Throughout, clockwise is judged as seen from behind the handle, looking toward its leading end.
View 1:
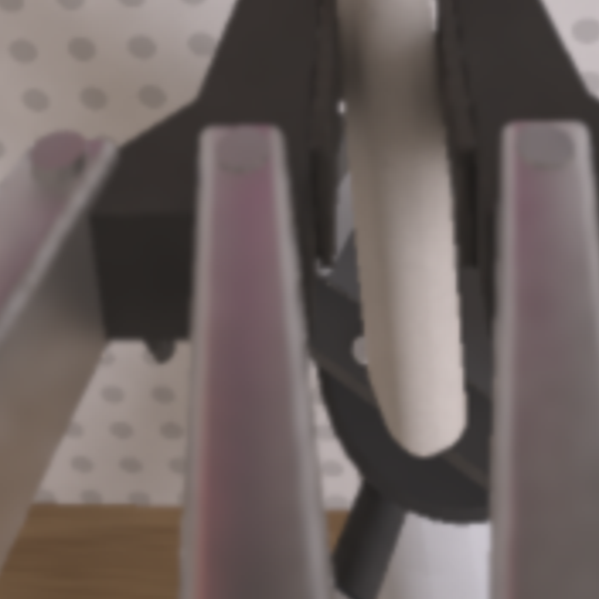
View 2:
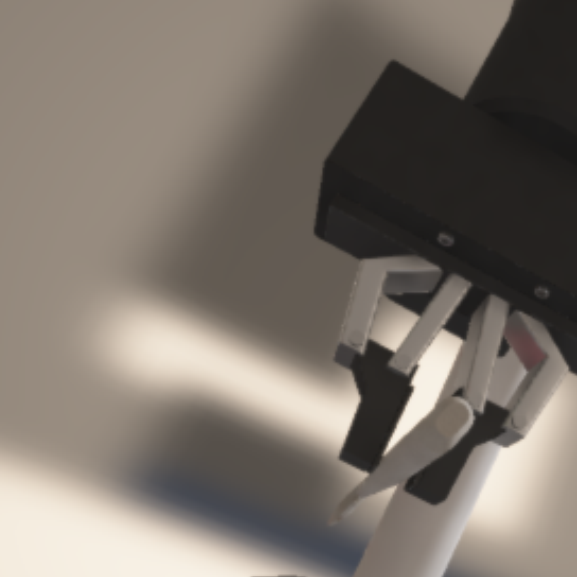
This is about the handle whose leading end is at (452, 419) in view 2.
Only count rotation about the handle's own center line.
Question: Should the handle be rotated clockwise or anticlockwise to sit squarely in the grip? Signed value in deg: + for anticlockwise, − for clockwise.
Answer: -18
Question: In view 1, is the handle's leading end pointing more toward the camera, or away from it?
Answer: away
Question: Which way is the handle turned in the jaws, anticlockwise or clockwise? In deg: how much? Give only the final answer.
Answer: anticlockwise, 18 degrees
